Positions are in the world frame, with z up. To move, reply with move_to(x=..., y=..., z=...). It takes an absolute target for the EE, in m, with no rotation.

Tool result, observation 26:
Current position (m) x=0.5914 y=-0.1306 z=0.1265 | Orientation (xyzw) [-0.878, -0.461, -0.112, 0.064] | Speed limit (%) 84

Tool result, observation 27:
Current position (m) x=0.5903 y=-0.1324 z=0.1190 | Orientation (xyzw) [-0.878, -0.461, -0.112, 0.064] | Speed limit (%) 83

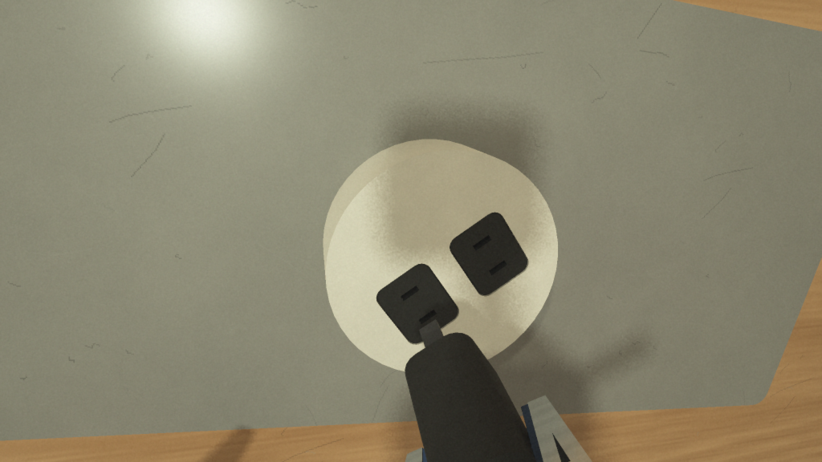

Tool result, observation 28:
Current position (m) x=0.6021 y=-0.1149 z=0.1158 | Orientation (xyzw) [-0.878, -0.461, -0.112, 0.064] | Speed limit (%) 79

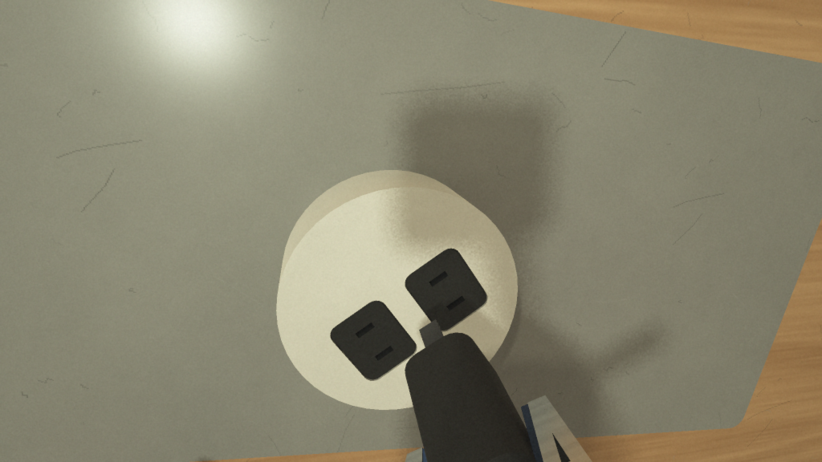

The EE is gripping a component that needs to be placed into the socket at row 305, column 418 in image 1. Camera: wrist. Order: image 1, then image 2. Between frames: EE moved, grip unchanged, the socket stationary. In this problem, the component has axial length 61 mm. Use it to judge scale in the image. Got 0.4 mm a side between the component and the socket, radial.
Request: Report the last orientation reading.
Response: [-0.878, -0.461, -0.112, 0.064]

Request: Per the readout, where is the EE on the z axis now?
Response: 0.1158 m

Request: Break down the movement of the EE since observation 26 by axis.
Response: x=0.0107 y=0.0157 z=-0.0107
